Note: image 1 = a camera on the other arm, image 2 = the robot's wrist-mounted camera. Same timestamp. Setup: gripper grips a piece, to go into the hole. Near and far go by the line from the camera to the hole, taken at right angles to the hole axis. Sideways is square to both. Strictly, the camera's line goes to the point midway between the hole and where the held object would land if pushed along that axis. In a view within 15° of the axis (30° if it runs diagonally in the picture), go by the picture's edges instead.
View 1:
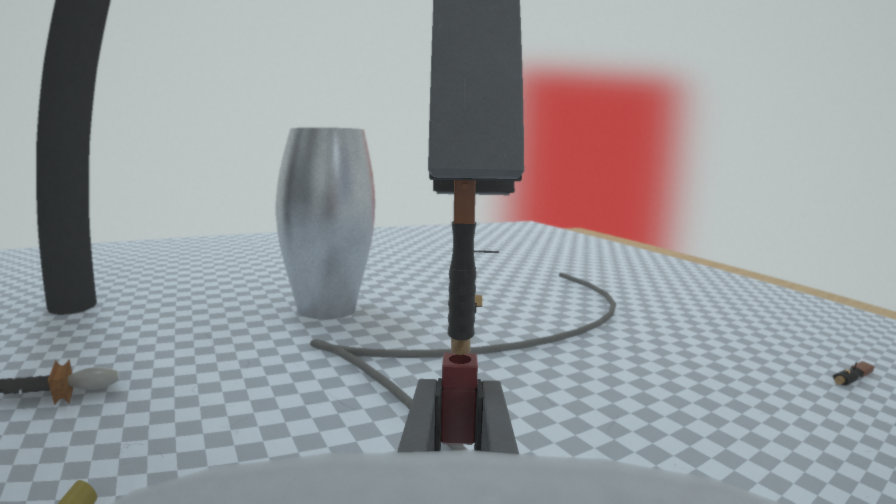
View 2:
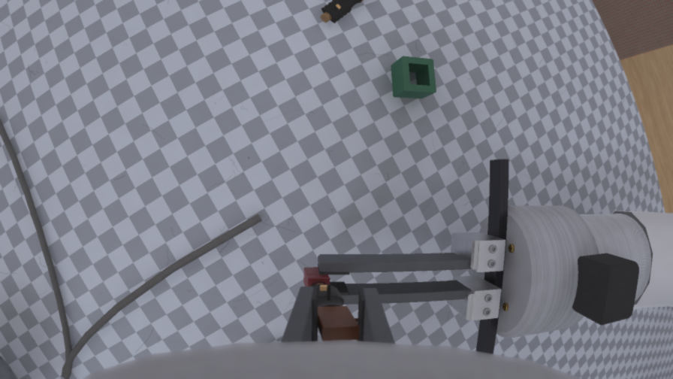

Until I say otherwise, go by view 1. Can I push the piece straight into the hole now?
Yes. It's lined up and straight, so slide it straight in.
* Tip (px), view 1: [460, 350]
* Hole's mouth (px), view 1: [460, 359]
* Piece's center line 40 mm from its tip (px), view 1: [464, 201]
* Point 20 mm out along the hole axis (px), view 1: [462, 286]
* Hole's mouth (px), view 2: [318, 287]
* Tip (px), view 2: [320, 288]
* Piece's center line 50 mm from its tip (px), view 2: [338, 327]
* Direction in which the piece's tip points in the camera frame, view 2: [-0.17, -0.03, 0.99]
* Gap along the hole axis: 2.4 mm
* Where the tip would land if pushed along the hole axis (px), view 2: [319, 286]
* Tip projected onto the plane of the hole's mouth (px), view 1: [460, 359]
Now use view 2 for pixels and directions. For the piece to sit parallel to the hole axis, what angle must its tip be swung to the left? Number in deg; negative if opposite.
0
